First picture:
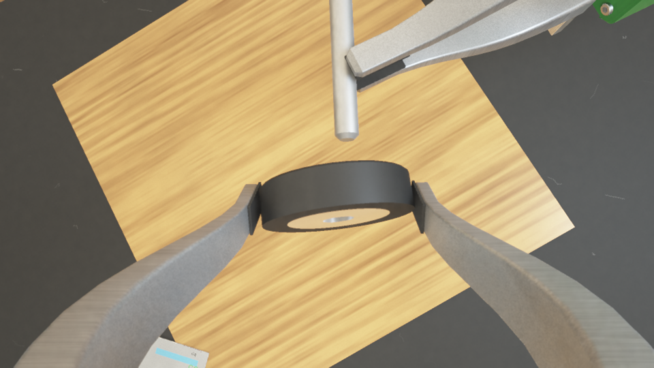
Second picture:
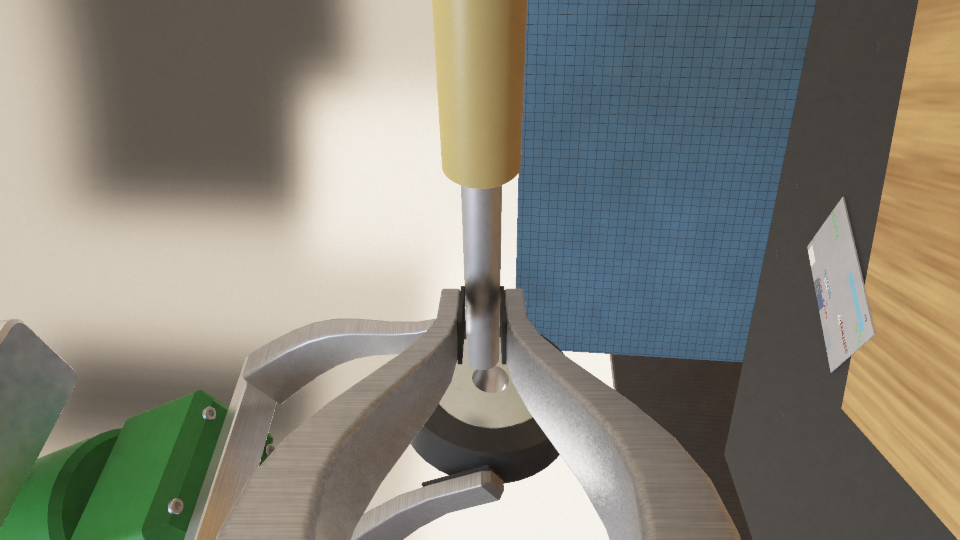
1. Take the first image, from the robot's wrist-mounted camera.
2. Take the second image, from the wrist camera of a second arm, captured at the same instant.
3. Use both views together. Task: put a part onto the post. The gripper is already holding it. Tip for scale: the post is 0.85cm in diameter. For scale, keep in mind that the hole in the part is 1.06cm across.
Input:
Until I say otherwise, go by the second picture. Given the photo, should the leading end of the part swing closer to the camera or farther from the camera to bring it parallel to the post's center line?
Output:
Closer
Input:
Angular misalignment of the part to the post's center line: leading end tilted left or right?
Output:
Right
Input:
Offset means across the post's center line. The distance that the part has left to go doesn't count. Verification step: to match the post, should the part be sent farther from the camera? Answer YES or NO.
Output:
NO
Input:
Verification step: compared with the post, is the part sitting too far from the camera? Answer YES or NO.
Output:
YES
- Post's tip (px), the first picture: (347, 139)
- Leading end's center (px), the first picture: (334, 182)
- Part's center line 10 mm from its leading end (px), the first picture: (337, 210)
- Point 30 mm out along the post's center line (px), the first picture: (351, 226)
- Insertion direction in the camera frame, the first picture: [-0.04, -0.99, 0.16]
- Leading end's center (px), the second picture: (490, 378)
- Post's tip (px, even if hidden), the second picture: (483, 361)
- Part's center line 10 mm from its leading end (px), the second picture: (487, 401)
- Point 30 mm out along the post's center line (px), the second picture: (483, 424)
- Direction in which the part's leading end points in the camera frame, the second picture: [0.08, -0.78, -0.62]
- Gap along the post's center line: 14.4 mm
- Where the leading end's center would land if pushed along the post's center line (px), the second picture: (490, 346)
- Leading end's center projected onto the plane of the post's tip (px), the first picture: (332, 141)
